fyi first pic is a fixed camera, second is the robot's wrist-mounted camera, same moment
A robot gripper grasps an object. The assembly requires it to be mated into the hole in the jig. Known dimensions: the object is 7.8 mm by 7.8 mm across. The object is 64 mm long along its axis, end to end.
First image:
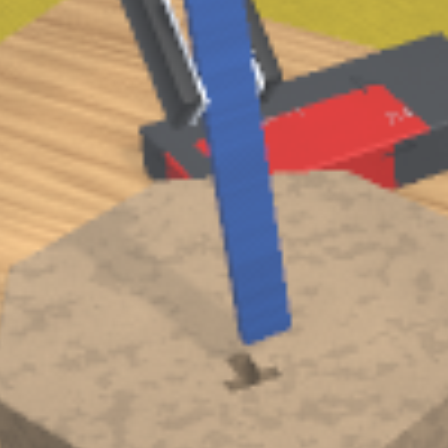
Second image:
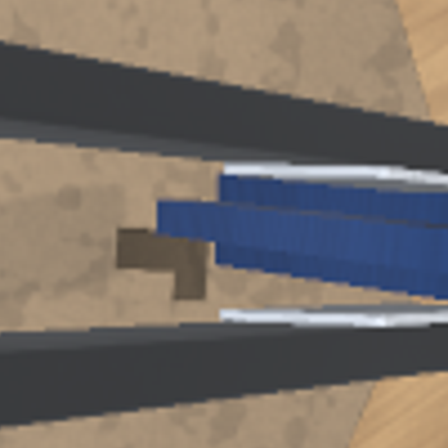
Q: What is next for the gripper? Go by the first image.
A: Tilt the object's back end 2° to the right, pivoting on its tip. Shift the object 2.7 mm to the left and 1.1 mm nearer to the camera. Then guide it straight in.
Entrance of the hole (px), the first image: (246, 368)
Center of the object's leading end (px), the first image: (258, 325)
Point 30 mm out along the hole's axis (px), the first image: (228, 211)
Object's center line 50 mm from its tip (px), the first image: (215, 51)
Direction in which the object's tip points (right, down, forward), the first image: [0.02, 0.81, 0.58]
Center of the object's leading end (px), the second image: (197, 217)
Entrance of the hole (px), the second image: (163, 250)
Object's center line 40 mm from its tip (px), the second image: (427, 244)
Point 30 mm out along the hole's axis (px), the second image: (318, 256)
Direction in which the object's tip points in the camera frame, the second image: [-0.55, -0.07, 0.83]
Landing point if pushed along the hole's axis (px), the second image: (163, 217)
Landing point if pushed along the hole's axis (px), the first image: (262, 362)
